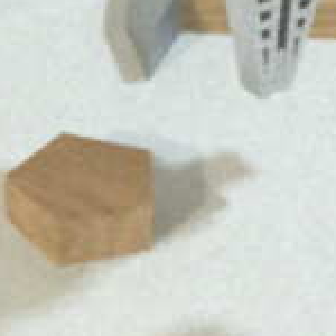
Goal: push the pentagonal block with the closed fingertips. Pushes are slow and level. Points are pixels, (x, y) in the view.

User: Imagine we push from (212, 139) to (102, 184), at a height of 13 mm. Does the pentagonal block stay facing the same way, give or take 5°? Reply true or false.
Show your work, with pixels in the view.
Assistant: In the view, it goes mostly left.
The center of mass is at (85, 197). Projected to the push's height, it's at (85, 191).
The push's line passes through the center of mass.
Pushing left, through the center of mass, slides it with almost no turn.
Answer: true
